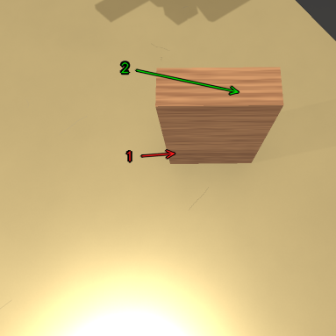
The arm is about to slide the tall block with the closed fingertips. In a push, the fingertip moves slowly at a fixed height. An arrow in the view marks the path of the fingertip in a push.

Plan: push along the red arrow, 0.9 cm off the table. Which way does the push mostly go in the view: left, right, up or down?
right

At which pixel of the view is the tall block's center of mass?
(213, 125)

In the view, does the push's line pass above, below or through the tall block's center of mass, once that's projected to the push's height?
Through it

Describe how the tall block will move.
It slides along with almost no turn.
